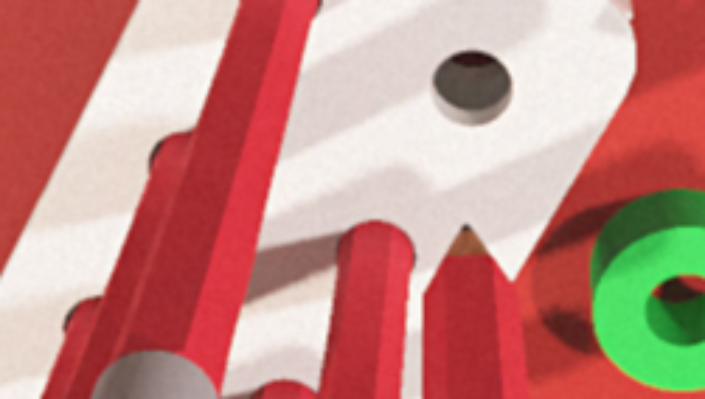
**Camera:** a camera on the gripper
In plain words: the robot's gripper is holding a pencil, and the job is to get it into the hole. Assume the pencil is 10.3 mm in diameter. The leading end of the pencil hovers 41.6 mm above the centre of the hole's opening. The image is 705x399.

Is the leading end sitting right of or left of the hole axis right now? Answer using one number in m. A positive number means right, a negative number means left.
0.000
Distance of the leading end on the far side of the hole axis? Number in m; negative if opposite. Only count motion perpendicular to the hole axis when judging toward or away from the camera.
0.000
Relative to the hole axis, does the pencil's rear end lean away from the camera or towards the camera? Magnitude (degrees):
Away, 1°
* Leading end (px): [466, 227]
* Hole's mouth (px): [472, 88]
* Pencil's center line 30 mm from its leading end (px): [473, 367]
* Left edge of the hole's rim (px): [429, 87]
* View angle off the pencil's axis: 27°
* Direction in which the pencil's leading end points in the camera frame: [-0.05, -0.36, 0.93]
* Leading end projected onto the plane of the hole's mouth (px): [469, 86]
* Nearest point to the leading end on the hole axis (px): [468, 229]
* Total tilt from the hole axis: 2°
